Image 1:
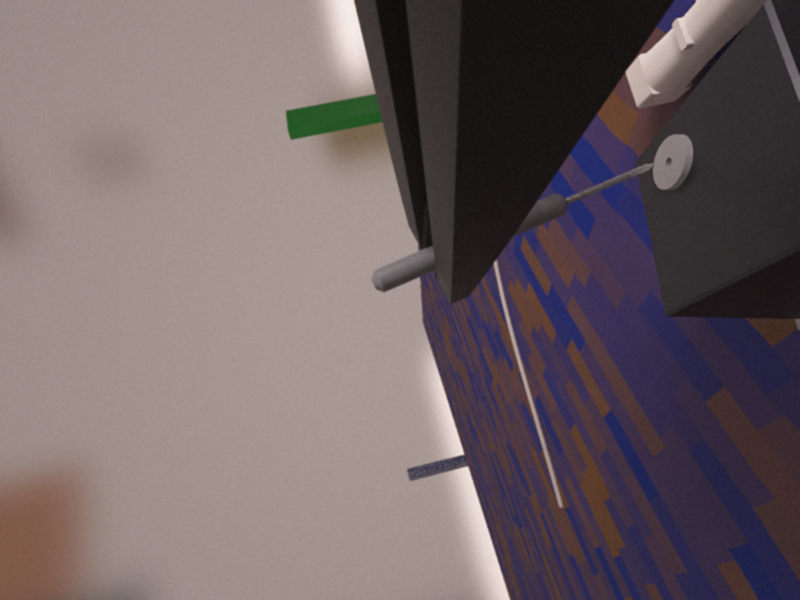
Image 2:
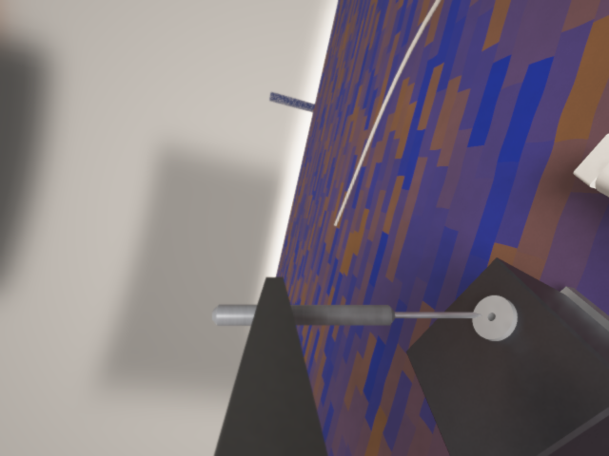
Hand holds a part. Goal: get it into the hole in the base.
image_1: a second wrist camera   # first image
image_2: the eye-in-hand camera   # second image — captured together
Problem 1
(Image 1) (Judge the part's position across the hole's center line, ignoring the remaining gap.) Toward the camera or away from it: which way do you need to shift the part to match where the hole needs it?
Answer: Away
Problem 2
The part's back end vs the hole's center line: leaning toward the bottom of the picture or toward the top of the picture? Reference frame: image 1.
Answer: Down
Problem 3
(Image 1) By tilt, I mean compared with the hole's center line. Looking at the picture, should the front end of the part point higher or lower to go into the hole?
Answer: lower
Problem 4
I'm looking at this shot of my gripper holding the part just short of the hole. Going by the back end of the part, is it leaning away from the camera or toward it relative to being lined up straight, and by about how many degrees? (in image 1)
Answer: Toward the camera, 17°
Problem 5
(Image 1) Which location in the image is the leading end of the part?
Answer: [655, 163]
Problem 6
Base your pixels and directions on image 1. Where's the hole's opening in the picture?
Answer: [668, 162]
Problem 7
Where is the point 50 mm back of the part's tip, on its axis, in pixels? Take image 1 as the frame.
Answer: [488, 234]
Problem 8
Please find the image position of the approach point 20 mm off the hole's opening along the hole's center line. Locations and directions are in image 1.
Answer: [592, 161]
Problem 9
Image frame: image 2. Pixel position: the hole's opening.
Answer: [491, 316]
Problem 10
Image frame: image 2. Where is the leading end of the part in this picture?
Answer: [481, 315]
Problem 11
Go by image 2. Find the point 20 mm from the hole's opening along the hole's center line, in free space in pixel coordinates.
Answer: [443, 294]
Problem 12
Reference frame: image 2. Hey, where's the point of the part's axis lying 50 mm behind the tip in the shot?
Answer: [321, 315]
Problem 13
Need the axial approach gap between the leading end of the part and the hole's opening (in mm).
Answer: 3.9 mm
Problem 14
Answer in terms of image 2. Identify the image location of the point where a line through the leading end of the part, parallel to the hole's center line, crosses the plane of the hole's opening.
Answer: [490, 319]
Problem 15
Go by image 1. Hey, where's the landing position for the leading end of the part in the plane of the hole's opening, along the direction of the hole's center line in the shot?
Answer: [669, 164]
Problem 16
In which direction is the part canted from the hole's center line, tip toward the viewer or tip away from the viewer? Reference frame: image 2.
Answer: Toward
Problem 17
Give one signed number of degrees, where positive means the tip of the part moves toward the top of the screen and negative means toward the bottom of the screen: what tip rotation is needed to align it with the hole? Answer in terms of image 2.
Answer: -24
